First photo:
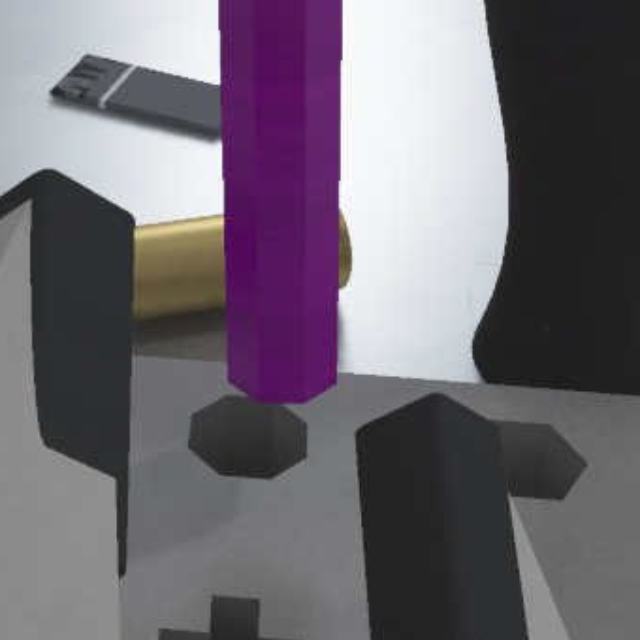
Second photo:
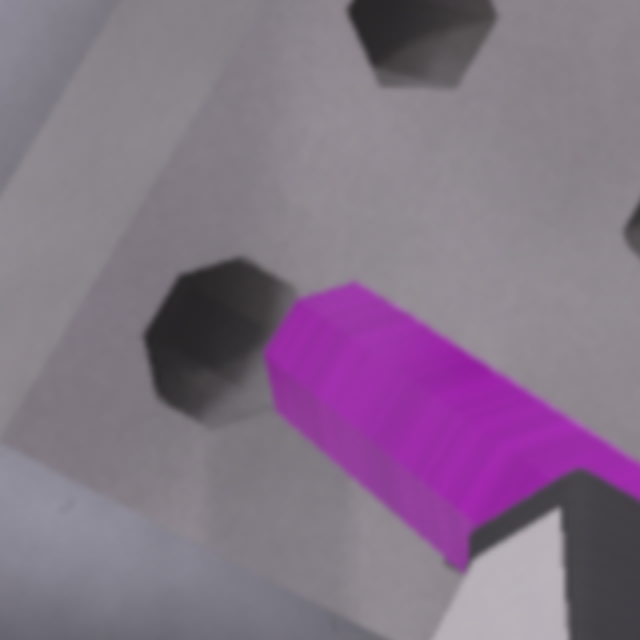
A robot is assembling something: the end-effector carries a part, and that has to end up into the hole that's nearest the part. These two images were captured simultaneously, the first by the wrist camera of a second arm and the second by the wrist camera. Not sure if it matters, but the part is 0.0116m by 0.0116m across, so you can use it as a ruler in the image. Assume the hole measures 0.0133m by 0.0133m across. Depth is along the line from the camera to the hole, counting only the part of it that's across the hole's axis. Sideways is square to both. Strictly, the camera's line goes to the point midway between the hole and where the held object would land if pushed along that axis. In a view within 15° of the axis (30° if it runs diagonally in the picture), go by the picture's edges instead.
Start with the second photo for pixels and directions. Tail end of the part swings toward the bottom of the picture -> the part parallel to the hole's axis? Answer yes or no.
no
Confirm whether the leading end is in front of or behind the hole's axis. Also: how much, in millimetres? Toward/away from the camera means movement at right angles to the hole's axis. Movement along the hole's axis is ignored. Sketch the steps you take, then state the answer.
The second photo: leading end at x=338, y=358, hole at x=227, y=343
The first photo: leading end at x=282, y=372, hole at x=248, y=435
Let g be the gap along the axis, d the offset away from the second photo's camera, and s the offset downward in the second photo
s ≈ -3.1 mm
In the second photo it looks 7.8 mm out along the axis: 0.44 g + 0.9 d + 0.02 s = 7.8
In the first photo it looks 7.0 mm out along the axis: 0.74 g - 0.68 d - 0.01 s = 7.0
Solving: g = 12.0 mm, d = 2.9 mm
Answer: behind, 2.9 mm
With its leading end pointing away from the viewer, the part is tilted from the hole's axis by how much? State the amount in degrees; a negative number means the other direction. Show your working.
If it were straight, the part would be seen about 29° from end-on
It's seen about 27° from end-on
Its tail end leans 29 - 27 = 2° toward the viewer, so its leading end points away from the viewer
Answer: +2
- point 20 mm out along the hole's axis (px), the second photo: x=334, y=405
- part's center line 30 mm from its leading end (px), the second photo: x=507, y=484
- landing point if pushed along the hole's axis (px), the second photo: x=274, y=324
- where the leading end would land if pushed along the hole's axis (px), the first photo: x=275, y=455
